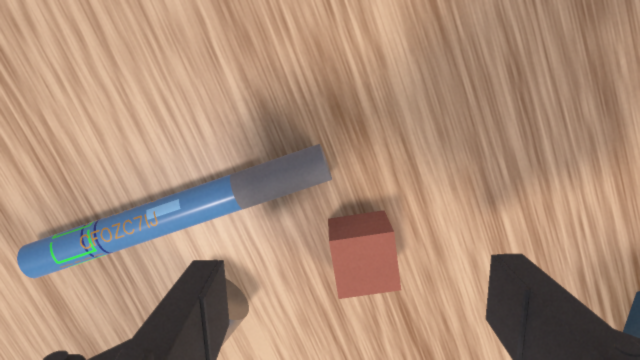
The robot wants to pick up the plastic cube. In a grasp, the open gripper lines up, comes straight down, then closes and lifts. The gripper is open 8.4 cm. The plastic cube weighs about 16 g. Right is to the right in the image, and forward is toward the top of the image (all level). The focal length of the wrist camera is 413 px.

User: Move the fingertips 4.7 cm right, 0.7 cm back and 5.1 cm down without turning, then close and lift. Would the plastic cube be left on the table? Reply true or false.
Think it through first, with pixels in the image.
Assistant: Open fingertips: (357, 247) and (545, 243)
Their height above the table: 0.7 cm
Way in: a finger hits the plastic cube at (360, 291).
Answer: true

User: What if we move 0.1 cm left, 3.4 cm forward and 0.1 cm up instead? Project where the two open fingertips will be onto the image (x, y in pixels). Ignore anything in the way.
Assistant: (217, 191) and (497, 185)

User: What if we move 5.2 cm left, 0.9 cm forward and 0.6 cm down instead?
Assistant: (72, 259) and (325, 254)
